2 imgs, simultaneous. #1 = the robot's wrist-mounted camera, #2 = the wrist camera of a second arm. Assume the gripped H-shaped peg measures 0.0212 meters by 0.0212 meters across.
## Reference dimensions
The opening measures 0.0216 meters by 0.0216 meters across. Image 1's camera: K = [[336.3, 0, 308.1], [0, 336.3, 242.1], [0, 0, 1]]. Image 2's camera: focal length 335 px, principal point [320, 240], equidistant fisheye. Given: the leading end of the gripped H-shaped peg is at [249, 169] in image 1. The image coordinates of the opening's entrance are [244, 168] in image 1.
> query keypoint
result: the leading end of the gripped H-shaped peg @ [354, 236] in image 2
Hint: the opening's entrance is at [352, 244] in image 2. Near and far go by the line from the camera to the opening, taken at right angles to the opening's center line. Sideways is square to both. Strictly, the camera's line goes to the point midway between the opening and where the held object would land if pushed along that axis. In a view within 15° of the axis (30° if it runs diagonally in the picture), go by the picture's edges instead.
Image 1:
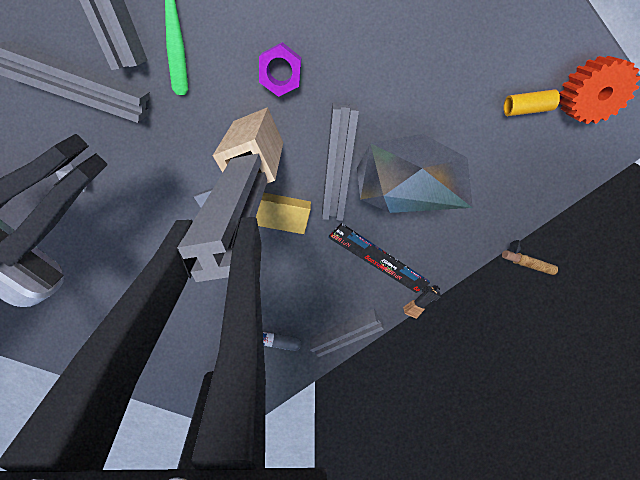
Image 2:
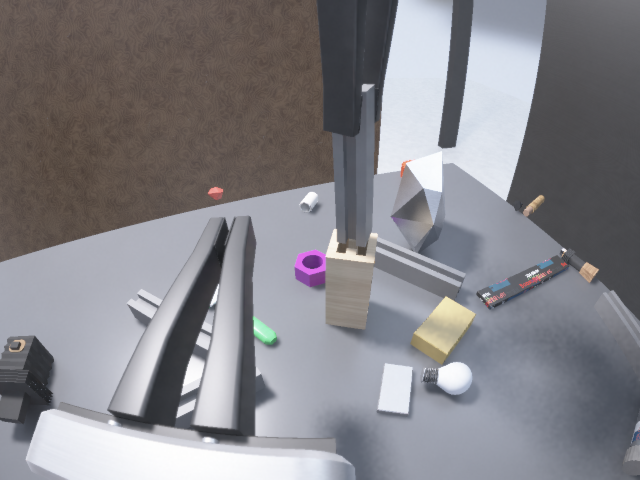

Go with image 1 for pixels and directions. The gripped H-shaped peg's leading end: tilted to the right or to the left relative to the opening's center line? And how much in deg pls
Right, 2°
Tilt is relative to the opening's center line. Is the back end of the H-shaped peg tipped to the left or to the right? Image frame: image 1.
left
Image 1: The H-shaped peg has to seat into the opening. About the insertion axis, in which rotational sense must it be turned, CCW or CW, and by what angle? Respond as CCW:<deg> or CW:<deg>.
CCW:9
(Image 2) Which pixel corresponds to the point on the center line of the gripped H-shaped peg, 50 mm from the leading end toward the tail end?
[354, 175]
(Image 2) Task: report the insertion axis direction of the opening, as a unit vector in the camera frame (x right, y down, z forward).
[0.01, 0.79, 0.62]
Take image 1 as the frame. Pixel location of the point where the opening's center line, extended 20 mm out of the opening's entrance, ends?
[239, 180]
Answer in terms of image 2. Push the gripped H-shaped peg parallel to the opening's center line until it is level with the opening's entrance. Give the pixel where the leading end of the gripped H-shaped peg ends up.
[354, 241]
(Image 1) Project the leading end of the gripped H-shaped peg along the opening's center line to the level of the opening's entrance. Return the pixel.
[250, 167]
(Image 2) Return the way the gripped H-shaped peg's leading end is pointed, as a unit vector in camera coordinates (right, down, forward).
[0.06, 0.79, 0.60]
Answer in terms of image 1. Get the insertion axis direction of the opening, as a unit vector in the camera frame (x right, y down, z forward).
[0.02, -0.61, 0.79]
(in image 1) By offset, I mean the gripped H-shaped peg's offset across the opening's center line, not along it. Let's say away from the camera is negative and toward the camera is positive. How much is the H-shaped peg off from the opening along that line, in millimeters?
+2.9 mm
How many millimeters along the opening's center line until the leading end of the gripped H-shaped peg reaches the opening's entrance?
4.6 mm
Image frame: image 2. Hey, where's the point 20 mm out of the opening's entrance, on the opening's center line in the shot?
[354, 222]
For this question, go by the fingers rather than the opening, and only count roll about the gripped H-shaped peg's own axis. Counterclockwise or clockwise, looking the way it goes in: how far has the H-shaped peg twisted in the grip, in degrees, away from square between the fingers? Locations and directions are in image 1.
counterclockwise, 9 degrees
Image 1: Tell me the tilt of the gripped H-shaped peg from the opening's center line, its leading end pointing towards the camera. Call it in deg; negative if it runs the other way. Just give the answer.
-2
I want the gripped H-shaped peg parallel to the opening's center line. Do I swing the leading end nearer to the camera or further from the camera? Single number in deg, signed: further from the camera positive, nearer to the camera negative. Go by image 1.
-2
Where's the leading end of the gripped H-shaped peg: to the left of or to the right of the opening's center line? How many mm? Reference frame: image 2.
Right, 1.1 mm
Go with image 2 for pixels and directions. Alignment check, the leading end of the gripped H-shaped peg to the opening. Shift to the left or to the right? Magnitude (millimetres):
Left, 1.1 mm
